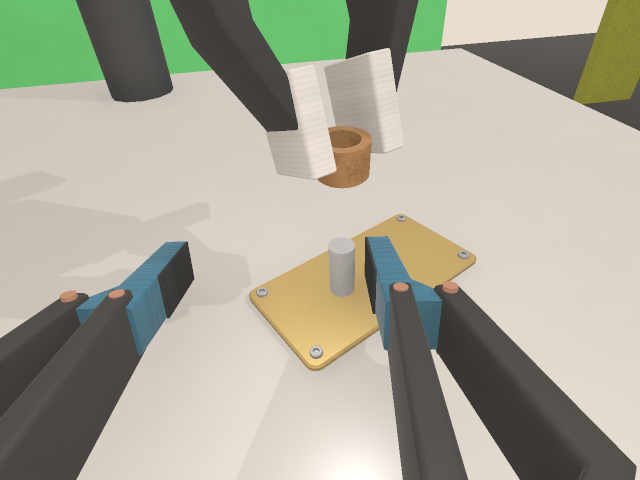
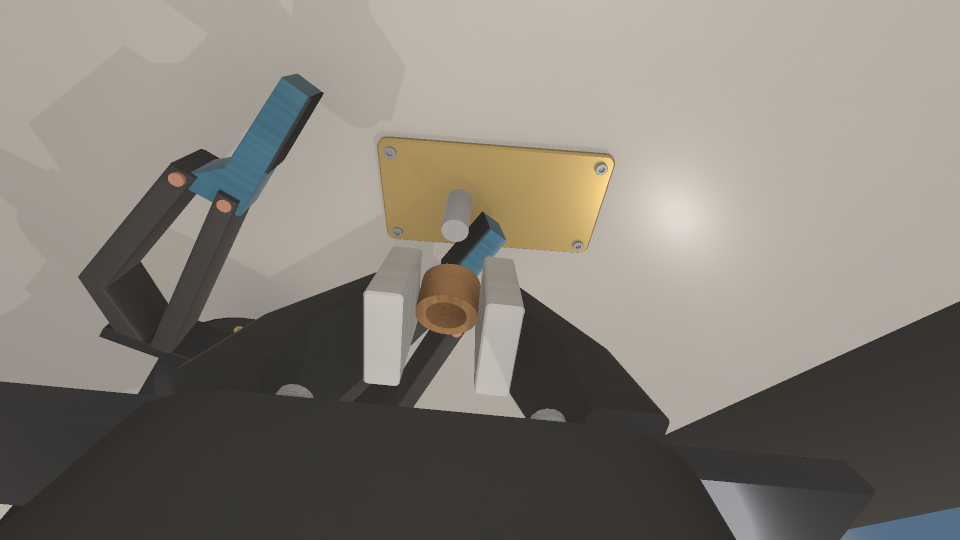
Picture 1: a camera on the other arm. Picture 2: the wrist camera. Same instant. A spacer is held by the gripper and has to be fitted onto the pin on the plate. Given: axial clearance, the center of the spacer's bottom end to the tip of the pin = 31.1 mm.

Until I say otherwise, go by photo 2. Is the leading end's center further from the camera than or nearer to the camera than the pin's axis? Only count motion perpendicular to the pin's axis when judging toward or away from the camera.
nearer
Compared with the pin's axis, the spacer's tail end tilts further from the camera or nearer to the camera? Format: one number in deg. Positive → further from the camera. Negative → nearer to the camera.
4
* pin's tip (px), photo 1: (341, 245)
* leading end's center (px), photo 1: (342, 173)
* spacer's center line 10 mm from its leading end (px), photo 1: (342, 147)
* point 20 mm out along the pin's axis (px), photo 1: (341, 202)
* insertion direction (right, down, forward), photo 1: [0.05, 0.79, 0.61]
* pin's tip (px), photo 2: (454, 231)
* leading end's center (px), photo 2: (451, 283)
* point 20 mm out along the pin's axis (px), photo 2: (449, 264)
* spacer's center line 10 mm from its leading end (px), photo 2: (447, 307)
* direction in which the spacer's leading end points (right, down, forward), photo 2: [0.07, -0.70, 0.71]
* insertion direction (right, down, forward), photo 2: [0.04, -0.65, 0.75]
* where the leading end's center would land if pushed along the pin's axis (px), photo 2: (458, 229)
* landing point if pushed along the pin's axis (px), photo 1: (343, 242)
